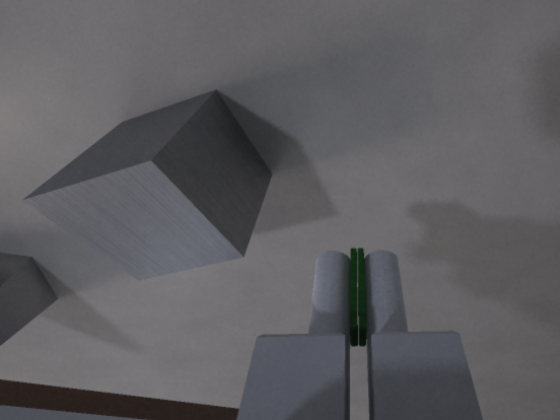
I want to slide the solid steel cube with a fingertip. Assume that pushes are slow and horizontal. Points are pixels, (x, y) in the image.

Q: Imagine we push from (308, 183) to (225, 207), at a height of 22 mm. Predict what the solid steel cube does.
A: It slides, and turns clockwise by about 45° (seen from above).

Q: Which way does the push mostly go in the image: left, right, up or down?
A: left
